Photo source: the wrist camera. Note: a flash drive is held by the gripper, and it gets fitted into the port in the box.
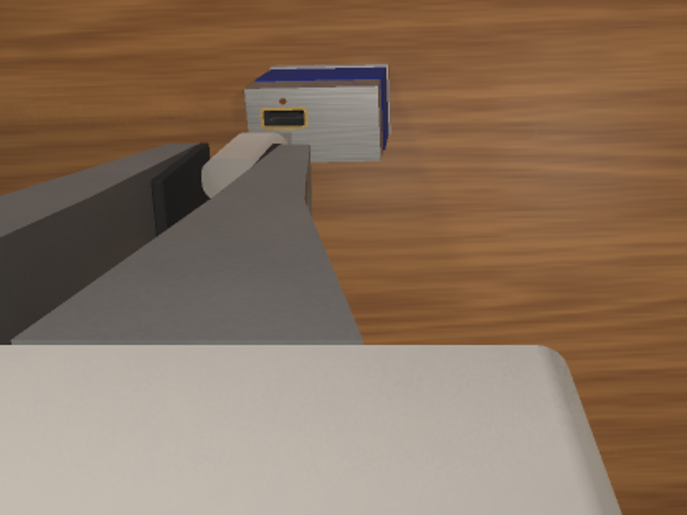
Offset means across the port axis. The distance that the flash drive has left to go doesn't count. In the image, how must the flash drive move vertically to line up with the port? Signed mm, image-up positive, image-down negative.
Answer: +3.1 mm

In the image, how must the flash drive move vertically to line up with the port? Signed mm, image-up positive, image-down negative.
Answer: +3.1 mm

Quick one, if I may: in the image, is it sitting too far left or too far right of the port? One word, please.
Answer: left

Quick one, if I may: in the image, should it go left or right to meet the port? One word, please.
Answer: right
